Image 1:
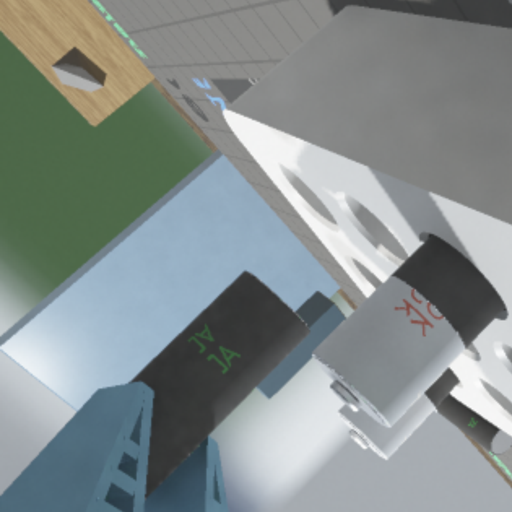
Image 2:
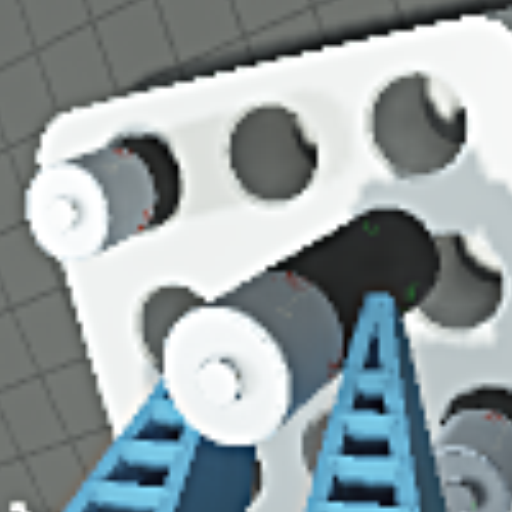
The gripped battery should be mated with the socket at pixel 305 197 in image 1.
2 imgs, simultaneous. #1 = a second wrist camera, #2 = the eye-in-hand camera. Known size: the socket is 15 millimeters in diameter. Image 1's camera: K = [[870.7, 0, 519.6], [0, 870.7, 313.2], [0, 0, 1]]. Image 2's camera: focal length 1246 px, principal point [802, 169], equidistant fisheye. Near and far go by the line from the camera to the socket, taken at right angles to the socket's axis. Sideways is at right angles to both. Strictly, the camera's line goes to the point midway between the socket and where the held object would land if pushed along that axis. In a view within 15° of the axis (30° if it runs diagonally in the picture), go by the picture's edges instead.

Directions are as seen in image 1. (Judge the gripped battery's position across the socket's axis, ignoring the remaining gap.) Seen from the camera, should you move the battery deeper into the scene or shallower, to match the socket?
Deeper

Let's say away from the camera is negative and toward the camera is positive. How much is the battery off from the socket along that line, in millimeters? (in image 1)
+12 mm

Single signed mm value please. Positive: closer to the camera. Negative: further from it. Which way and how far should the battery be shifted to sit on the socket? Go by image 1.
-12

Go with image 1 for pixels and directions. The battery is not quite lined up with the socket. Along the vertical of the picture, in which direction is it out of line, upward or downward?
Downward

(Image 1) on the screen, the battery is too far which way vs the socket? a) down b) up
a
